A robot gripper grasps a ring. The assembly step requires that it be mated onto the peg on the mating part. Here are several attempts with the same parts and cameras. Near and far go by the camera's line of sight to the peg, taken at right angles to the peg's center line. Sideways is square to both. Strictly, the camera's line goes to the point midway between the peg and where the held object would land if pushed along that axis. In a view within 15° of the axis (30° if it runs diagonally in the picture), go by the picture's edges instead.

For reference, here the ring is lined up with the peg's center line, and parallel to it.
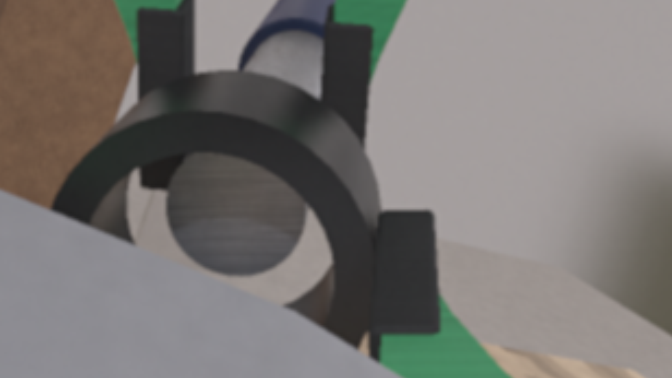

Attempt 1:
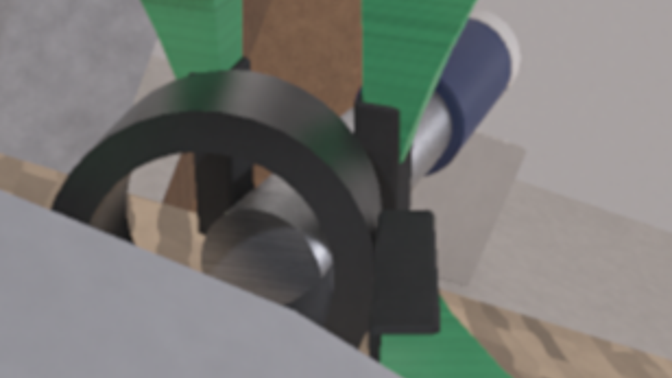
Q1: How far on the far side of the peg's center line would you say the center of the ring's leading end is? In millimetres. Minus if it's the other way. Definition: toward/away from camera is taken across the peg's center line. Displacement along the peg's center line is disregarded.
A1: -7.4
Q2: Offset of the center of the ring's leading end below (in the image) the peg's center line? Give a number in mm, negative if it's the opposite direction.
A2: -8.0
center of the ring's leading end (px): [234, 211]
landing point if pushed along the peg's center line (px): [253, 195]
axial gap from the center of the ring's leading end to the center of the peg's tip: 5.5 mm

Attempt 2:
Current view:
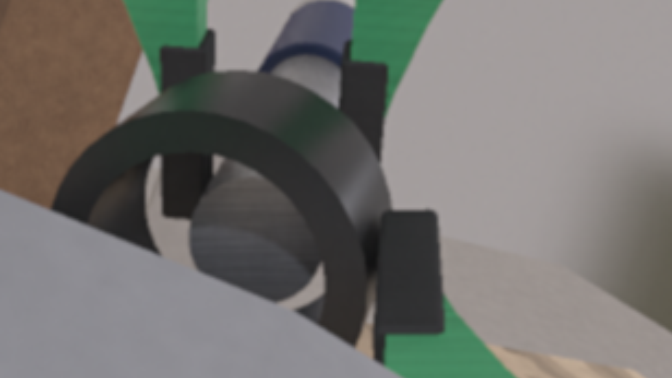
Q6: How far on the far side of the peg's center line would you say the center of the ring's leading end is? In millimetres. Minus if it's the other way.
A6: -5.5
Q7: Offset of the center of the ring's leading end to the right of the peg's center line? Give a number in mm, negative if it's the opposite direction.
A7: -2.3
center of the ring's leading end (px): [248, 212]
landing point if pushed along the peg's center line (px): [253, 199]
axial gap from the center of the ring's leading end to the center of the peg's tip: 4.2 mm

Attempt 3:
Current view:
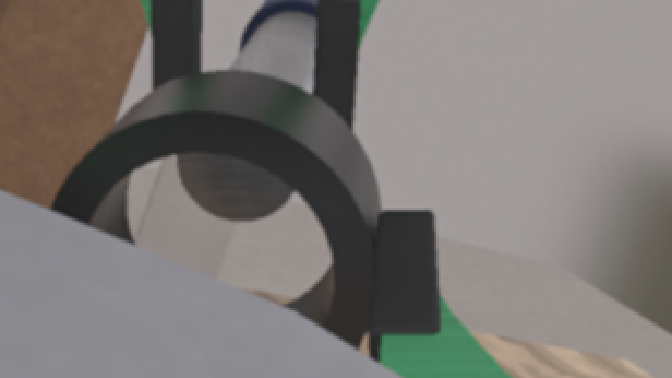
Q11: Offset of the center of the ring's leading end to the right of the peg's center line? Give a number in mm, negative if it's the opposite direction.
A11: 2.4
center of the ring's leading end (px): [234, 211]
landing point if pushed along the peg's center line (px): [255, 166]
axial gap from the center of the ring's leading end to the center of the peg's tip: 16.5 mm
